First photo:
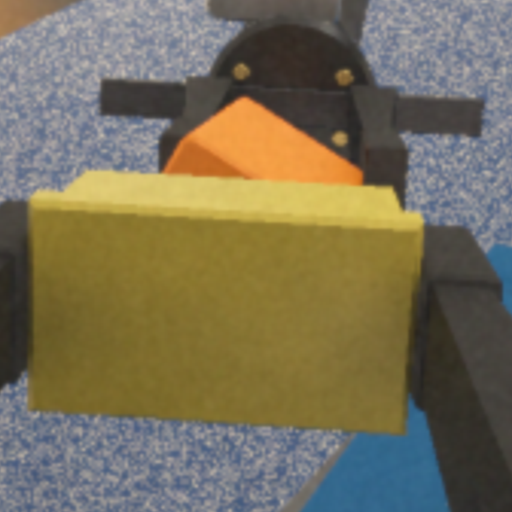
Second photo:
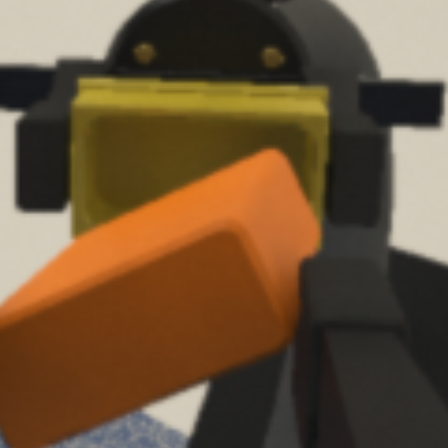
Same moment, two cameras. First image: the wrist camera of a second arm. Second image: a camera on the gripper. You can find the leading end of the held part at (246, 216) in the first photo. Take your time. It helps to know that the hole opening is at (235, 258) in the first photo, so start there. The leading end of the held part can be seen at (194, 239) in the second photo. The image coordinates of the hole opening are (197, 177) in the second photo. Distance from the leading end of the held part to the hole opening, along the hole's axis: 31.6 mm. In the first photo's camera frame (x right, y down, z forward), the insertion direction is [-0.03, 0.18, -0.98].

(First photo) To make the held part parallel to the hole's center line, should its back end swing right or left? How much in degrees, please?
8° left
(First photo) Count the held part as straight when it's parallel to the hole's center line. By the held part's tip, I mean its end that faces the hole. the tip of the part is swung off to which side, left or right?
left
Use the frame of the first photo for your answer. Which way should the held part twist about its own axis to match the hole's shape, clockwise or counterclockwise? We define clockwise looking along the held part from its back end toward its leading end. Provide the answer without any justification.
clockwise
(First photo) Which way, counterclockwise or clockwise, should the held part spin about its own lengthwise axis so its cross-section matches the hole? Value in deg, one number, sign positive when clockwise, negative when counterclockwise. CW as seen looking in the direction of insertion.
29
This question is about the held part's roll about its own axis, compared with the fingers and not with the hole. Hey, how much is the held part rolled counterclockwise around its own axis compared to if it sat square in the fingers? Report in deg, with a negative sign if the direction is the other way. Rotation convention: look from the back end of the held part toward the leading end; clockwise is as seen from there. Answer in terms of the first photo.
28
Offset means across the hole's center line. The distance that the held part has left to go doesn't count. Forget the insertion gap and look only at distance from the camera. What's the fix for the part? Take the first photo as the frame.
Move it toward the camera.
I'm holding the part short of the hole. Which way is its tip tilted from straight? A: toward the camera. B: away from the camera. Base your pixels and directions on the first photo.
B
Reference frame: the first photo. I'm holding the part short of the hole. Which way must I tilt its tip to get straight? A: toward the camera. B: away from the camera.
A
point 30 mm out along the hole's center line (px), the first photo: (248, 205)
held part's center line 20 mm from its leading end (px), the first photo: (266, 189)
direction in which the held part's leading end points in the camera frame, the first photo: [-0.18, 0.19, -0.97]
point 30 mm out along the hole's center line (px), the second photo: (192, 219)
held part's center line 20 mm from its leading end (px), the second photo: (168, 275)
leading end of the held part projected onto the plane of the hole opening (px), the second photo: (199, 191)
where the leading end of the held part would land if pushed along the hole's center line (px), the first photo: (232, 274)
